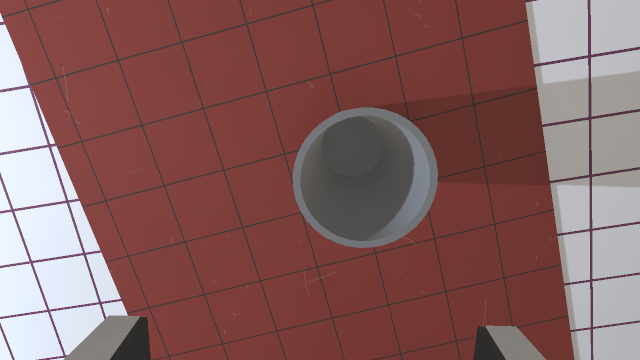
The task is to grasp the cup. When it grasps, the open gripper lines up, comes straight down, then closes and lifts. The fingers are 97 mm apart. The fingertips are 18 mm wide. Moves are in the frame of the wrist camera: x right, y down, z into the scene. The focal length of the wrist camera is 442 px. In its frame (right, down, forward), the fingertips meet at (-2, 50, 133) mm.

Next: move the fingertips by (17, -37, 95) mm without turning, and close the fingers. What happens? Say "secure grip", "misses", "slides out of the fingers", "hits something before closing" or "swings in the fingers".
secure grip

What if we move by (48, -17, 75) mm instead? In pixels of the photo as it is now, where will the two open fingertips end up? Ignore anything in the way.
(314, 248) and (520, 254)

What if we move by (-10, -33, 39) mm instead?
(163, 222) and (413, 229)
